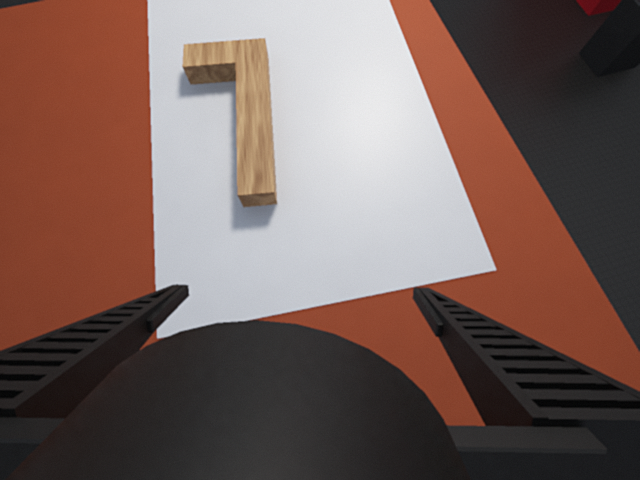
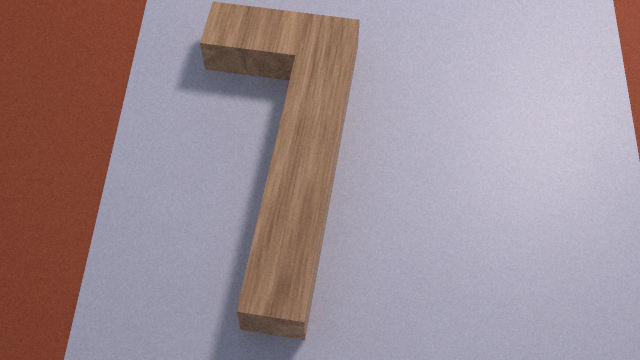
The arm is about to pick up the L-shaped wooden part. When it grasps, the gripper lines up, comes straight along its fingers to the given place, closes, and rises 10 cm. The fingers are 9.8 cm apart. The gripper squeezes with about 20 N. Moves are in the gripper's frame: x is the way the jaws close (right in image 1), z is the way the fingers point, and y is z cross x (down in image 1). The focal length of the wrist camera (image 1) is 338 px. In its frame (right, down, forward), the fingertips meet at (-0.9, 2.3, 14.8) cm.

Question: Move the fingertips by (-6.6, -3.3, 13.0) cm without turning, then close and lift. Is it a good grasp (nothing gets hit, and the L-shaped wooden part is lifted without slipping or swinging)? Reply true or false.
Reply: true
